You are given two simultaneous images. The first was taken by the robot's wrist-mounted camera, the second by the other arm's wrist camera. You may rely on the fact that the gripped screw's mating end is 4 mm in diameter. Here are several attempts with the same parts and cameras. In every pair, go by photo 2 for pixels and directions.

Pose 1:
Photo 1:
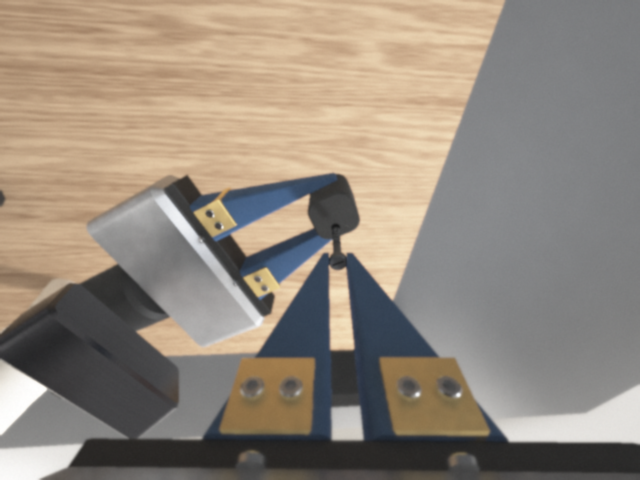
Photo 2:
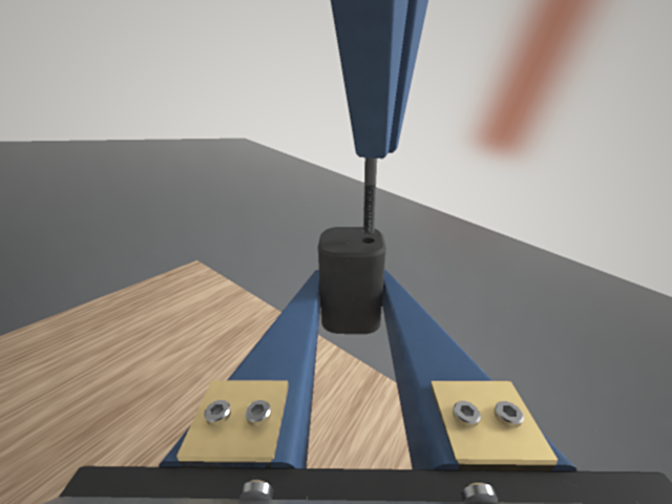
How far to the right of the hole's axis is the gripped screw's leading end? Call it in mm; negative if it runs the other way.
0.1

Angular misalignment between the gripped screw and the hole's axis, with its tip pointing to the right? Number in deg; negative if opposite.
0
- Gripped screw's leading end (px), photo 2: [368, 231]

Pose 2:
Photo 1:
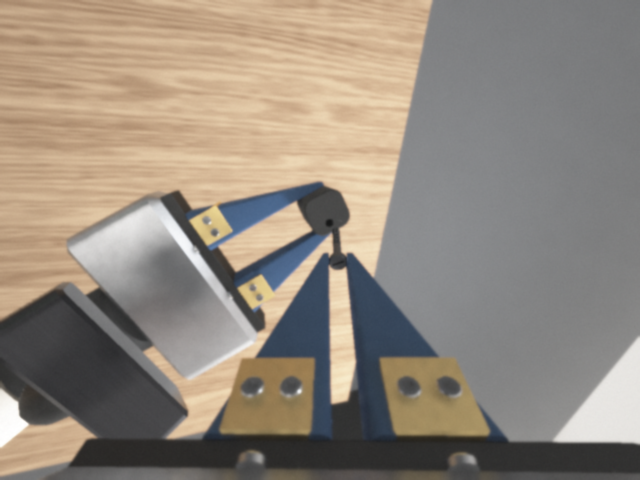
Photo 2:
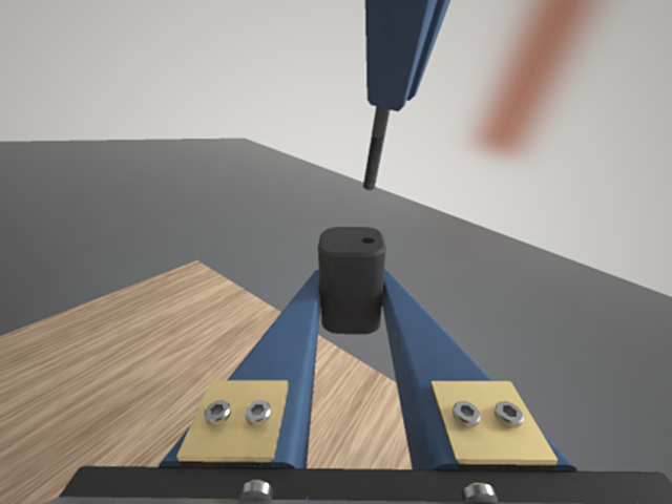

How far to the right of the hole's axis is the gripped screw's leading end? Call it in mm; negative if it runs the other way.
-0.3

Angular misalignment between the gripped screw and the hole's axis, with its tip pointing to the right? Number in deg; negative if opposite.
-7

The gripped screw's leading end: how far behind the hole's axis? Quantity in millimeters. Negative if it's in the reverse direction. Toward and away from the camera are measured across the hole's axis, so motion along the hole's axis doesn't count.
-1.0
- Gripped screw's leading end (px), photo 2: [368, 187]

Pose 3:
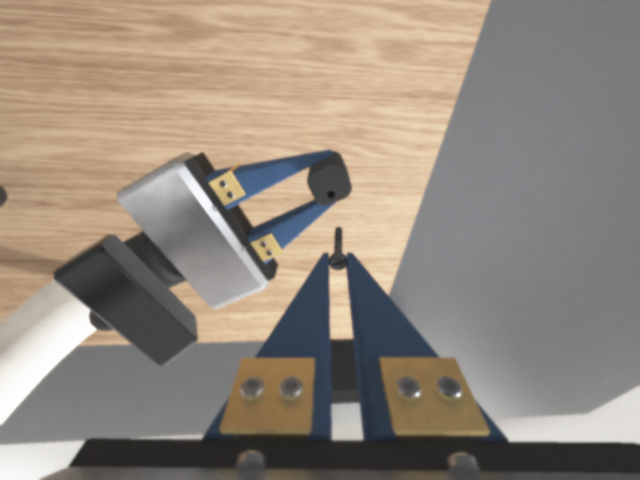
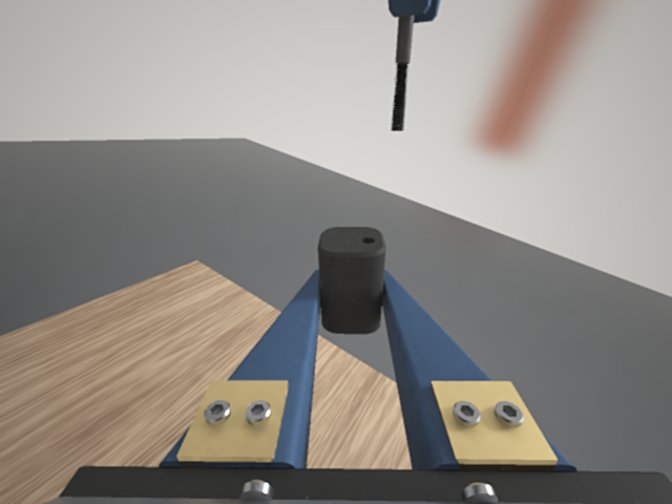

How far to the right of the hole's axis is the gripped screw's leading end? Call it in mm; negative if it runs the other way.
7.3

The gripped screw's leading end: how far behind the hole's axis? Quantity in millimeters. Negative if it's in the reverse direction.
1.2
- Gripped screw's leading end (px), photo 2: [397, 130]

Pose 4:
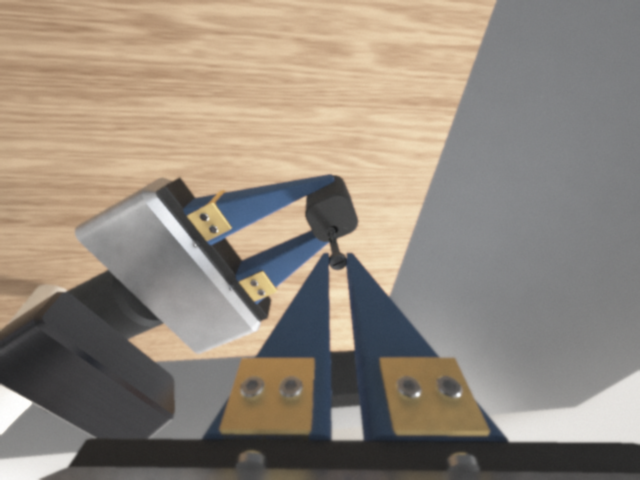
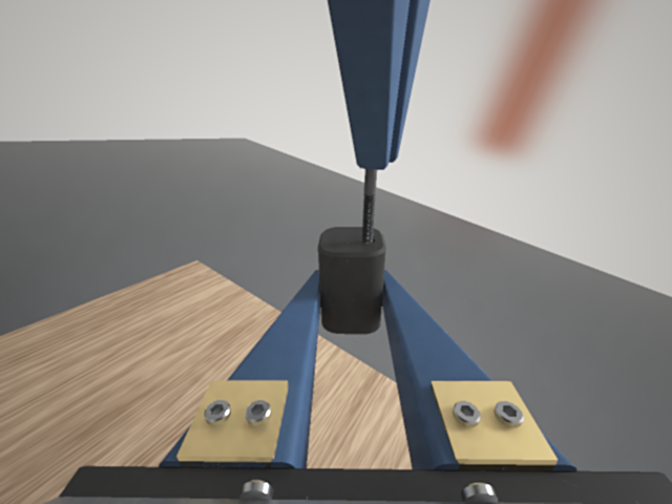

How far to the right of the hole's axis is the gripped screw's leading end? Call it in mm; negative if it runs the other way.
-0.3

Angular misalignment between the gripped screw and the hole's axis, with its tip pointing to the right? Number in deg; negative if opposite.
-1

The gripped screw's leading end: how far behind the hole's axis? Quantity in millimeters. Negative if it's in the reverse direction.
-1.6
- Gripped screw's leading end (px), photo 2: [366, 241]

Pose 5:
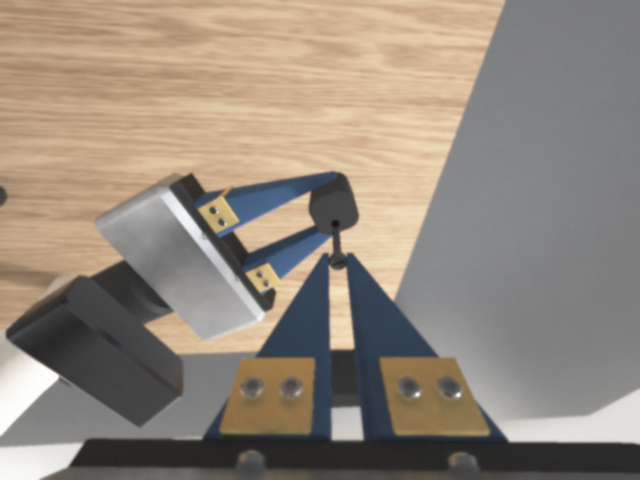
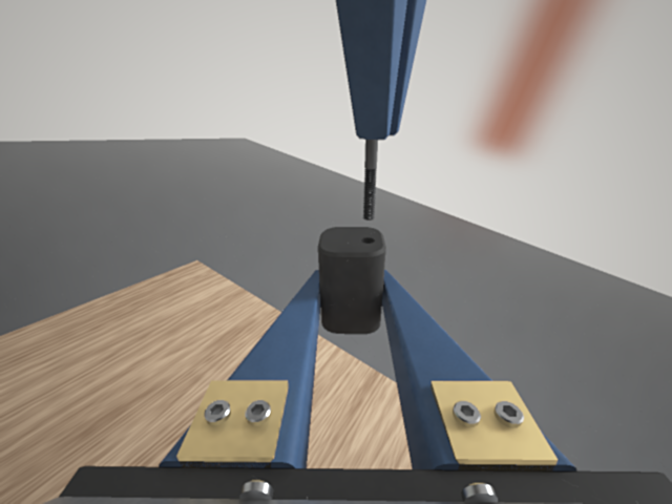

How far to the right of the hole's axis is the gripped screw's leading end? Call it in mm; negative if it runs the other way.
0.0

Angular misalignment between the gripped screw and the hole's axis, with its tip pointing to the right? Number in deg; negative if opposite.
0

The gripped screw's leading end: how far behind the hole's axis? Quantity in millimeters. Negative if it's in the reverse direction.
0.0
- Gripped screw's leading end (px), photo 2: [368, 218]
